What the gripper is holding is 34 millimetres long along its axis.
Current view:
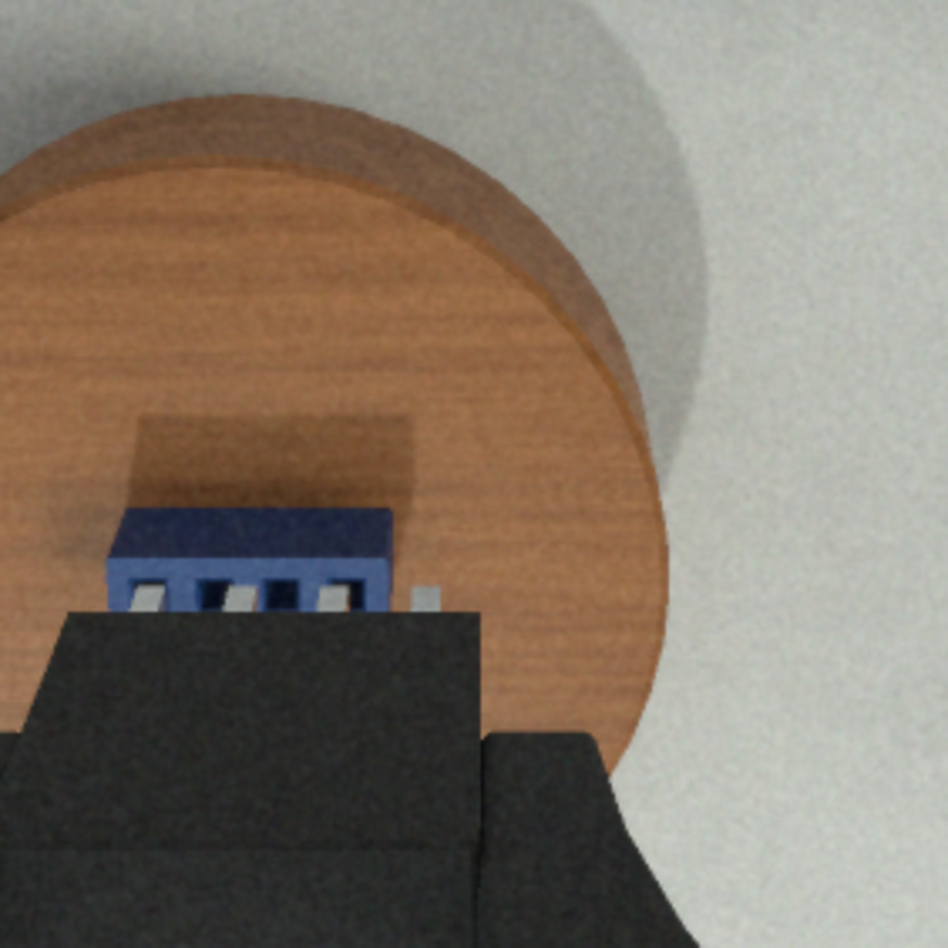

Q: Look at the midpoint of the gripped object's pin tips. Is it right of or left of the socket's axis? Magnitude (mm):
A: 2.6 mm right
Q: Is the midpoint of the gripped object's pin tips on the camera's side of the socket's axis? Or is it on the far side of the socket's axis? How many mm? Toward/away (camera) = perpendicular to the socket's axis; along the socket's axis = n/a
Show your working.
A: Tip at (289, 599), socket at (248, 596)
Gap along the axis ≈ 48.3 mm
Pushed straight in, it lands at (336, 344)
Its miss has a component of 265.6 px towards the camera
Scale that way ≈ 12.48 px/mm
Offset = 265.6 / 12.48 = 21.3 mm
Final answer: 21.3 mm to the camera's side
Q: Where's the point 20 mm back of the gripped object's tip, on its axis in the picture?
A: (258, 760)
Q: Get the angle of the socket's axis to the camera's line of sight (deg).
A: 23
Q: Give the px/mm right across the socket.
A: 13.0
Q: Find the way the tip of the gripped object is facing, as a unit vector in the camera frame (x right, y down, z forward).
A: [0.00, -0.43, 0.90]
